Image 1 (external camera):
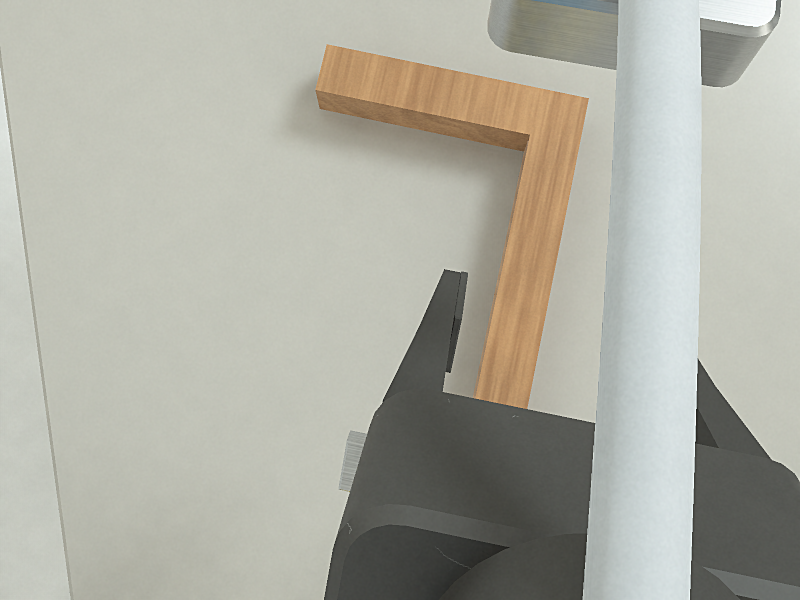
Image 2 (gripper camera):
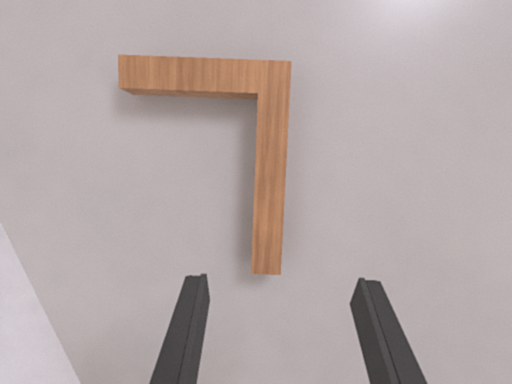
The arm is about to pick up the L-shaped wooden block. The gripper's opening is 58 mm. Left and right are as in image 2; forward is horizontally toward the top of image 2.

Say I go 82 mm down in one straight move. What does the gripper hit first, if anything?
Nothing
